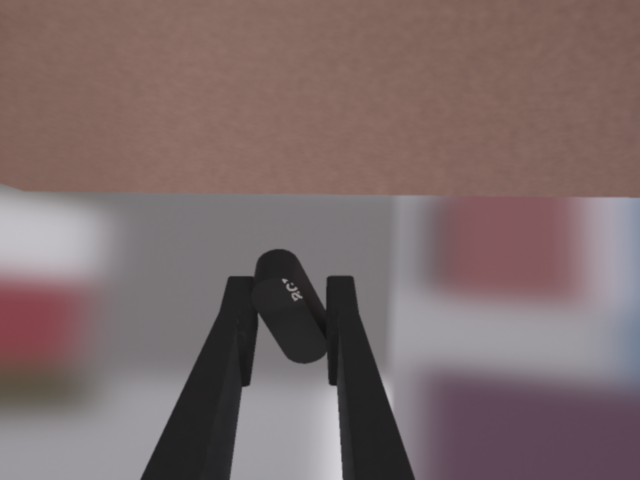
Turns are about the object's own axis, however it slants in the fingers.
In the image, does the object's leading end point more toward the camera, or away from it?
away
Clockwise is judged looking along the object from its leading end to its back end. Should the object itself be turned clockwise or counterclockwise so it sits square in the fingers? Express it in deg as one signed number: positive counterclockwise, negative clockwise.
23.8
